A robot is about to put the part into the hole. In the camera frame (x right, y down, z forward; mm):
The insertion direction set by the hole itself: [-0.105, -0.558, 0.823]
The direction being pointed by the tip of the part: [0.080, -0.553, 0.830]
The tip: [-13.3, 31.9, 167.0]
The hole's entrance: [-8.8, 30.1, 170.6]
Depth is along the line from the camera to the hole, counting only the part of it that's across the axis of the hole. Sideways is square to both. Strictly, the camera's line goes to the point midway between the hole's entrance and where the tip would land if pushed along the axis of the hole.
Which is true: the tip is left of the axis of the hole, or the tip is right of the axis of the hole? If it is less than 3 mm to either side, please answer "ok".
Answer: Left

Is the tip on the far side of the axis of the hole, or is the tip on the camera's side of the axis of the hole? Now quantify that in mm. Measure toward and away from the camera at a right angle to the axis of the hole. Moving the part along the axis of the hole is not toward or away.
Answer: Camera's side, 0.7 mm

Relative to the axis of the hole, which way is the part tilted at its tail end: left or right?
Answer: Left
